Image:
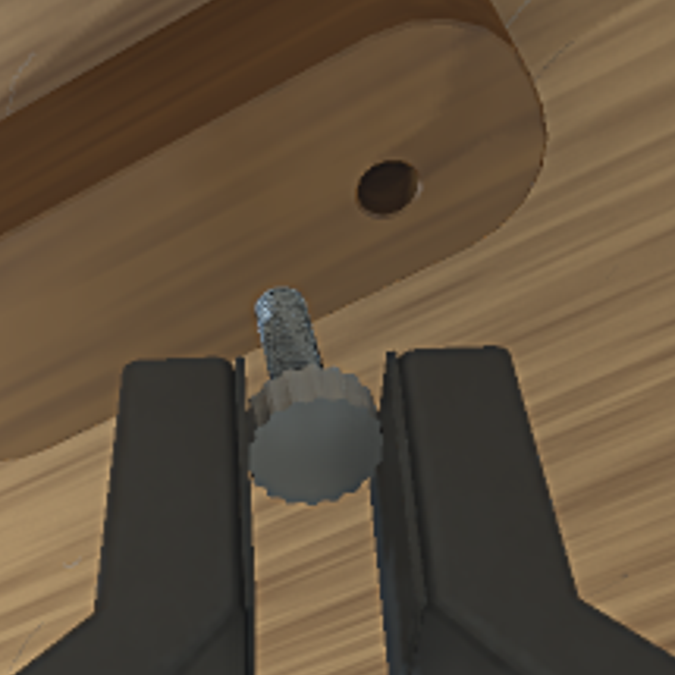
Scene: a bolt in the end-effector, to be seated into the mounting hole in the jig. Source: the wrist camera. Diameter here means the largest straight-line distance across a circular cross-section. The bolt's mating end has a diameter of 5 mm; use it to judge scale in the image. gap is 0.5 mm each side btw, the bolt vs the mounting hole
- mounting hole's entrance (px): (388, 190)
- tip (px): (280, 307)
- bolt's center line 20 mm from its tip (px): (312, 438)
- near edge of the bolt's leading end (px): (273, 287)
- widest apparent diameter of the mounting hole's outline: 63 px
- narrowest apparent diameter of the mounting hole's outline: 51 px
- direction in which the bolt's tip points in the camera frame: [-0.06, -0.70, 0.72]
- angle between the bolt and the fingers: 14.8°
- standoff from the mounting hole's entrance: 9.1 mm
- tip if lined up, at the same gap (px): (406, 242)
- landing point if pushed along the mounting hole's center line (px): (268, 253)
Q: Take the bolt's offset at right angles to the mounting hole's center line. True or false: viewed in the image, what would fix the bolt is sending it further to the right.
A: True
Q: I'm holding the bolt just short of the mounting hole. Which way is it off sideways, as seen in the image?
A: Left.
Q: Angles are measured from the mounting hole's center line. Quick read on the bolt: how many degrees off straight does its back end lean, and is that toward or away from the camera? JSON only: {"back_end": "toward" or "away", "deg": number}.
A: {"back_end": "toward", "deg": 1.8}
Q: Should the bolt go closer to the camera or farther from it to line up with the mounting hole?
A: Closer
